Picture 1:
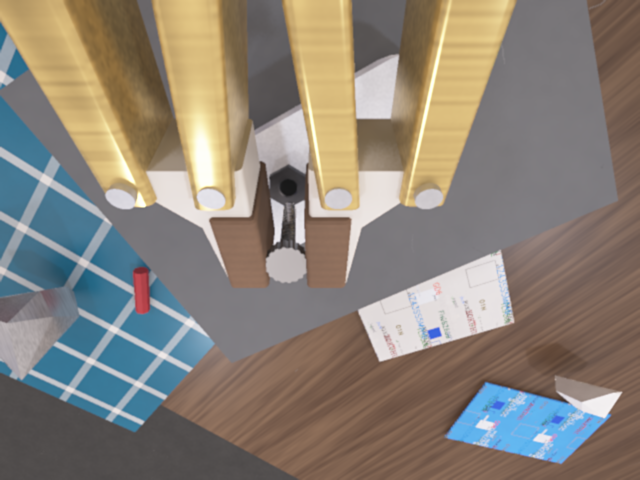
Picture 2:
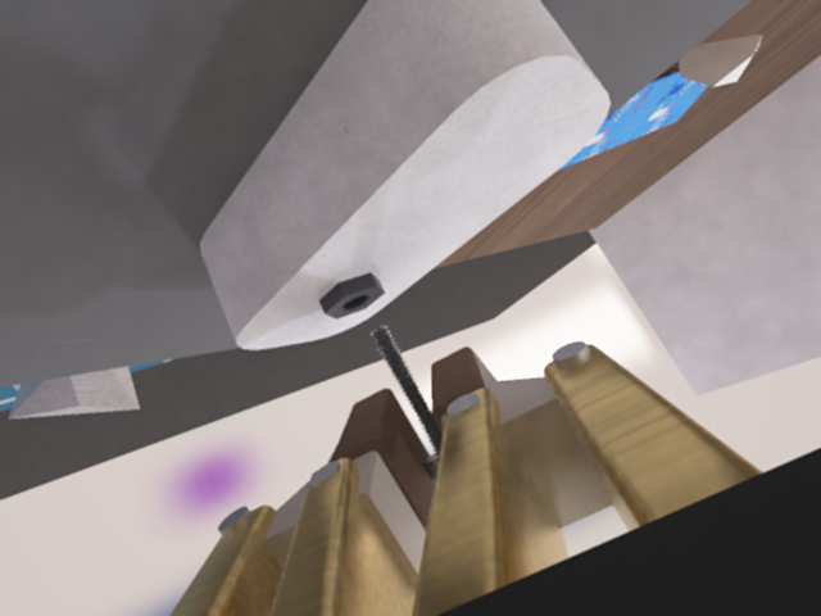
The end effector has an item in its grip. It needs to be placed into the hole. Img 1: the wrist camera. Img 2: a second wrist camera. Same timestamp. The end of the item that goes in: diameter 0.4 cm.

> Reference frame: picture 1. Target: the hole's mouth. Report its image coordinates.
(288, 188)

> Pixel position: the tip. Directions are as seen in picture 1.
(289, 207)

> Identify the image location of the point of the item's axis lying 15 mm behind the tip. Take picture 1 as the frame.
(288, 233)

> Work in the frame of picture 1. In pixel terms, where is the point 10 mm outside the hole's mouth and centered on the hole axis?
(285, 199)

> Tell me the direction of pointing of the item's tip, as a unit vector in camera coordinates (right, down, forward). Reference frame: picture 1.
[-0.05, -0.51, 0.86]

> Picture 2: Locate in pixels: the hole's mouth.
(356, 303)

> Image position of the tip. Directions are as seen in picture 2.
(377, 330)

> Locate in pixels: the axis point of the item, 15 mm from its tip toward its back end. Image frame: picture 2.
(414, 396)

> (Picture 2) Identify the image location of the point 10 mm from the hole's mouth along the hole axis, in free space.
(377, 348)

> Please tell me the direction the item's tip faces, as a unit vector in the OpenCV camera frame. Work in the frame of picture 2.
[-0.49, -0.85, 0.18]

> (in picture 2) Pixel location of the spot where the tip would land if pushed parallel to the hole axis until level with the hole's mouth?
(365, 304)

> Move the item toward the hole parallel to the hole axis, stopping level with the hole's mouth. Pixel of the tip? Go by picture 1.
(291, 201)

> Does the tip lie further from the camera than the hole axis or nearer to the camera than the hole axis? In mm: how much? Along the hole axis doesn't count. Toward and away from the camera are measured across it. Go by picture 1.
3.9 mm further

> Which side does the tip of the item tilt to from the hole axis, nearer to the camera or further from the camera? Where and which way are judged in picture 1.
Nearer

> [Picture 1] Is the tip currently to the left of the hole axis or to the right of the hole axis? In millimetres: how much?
1.6 mm right

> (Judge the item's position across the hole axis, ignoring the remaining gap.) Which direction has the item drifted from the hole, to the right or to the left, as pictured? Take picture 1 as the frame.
It has drifted to the right.

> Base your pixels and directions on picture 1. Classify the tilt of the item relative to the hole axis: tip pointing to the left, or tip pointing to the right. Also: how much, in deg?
3.2° left
